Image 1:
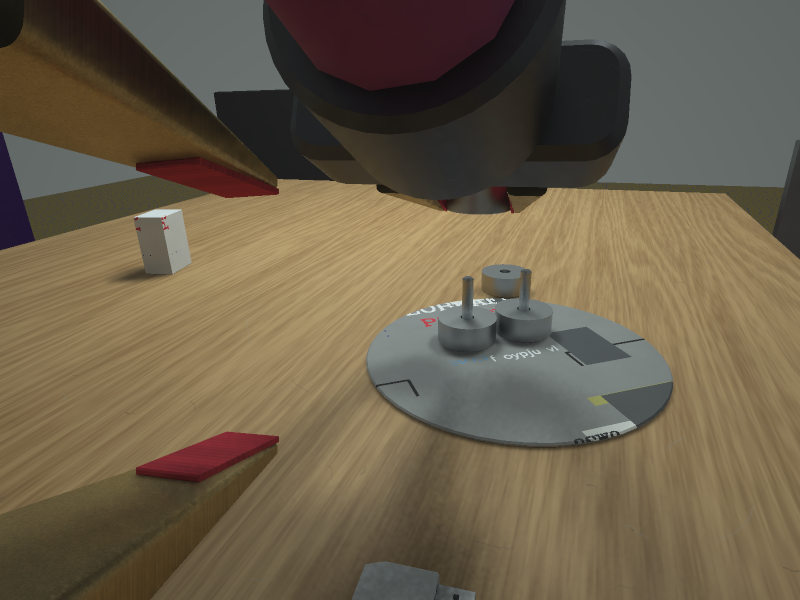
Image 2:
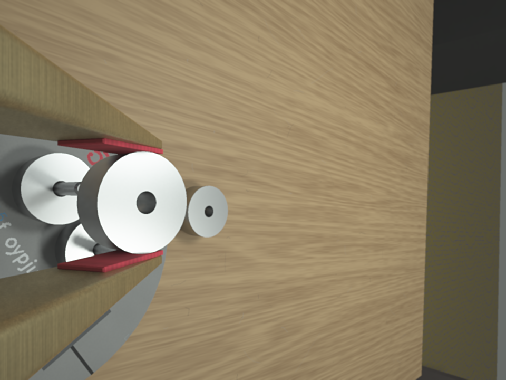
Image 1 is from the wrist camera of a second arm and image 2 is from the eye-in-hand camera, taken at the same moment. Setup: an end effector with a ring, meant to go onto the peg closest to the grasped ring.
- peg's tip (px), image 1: (468, 277)
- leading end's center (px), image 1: (478, 208)
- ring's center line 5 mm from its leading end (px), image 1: (478, 200)
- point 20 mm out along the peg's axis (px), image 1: (468, 245)
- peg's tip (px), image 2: (82, 188)
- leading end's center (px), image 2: (123, 201)
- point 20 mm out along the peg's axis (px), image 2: (102, 188)
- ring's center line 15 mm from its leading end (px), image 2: (145, 202)
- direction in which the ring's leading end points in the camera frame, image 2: [-0.75, 0.00, 0.66]
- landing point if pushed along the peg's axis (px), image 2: (78, 199)
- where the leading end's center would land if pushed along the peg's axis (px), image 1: (476, 278)
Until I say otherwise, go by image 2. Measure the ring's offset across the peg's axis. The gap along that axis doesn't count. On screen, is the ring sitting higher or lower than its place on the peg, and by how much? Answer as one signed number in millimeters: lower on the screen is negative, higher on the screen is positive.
-5.3 mm
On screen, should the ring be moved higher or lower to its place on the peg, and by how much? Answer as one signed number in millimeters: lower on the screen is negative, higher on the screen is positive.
+5.3 mm
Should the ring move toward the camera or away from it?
away
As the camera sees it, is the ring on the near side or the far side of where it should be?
the near side
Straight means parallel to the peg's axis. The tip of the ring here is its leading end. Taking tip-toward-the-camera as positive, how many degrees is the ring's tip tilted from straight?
2 degrees
